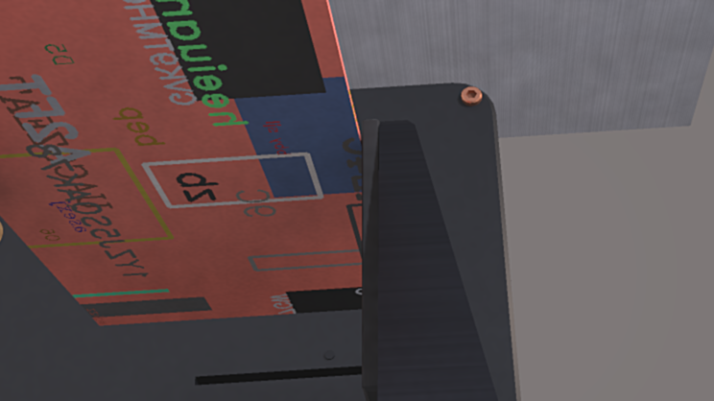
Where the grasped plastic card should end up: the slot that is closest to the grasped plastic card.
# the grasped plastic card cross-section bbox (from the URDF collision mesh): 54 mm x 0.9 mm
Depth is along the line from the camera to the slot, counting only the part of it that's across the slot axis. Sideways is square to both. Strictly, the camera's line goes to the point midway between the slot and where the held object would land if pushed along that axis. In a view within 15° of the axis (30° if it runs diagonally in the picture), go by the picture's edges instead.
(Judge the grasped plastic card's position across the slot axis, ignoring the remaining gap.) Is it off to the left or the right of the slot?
left
